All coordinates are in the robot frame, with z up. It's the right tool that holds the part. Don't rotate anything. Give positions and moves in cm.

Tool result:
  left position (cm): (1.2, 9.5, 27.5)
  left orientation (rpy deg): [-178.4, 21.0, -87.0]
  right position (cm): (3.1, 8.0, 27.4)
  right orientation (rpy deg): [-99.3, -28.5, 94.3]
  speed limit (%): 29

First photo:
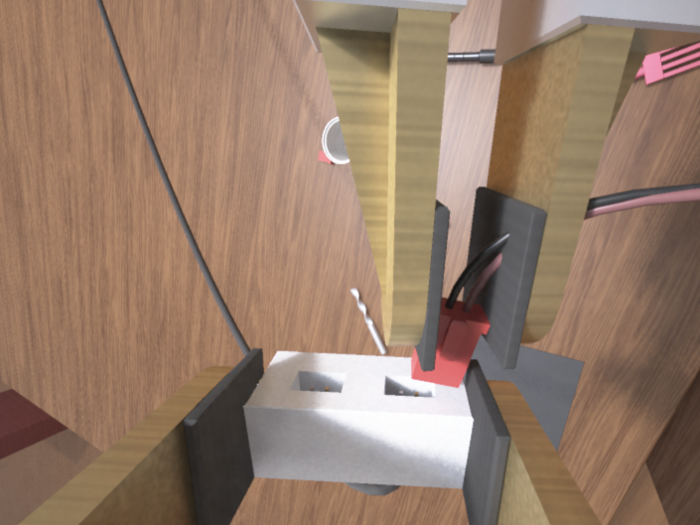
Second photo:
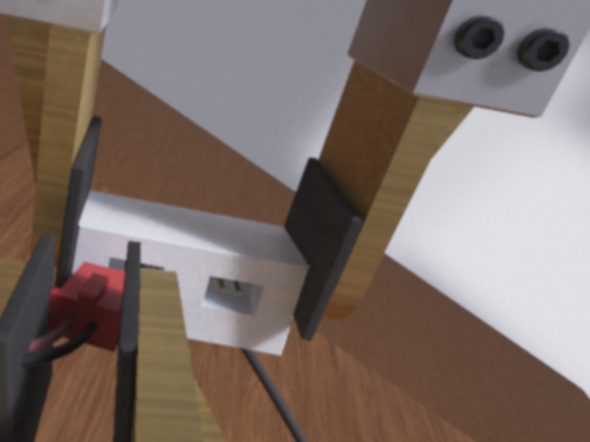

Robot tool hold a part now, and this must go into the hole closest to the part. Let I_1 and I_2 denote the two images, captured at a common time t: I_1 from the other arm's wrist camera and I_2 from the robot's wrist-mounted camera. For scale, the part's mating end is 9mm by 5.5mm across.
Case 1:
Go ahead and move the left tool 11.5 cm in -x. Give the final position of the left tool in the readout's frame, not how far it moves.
(-10.3, 9.5, 27.5)
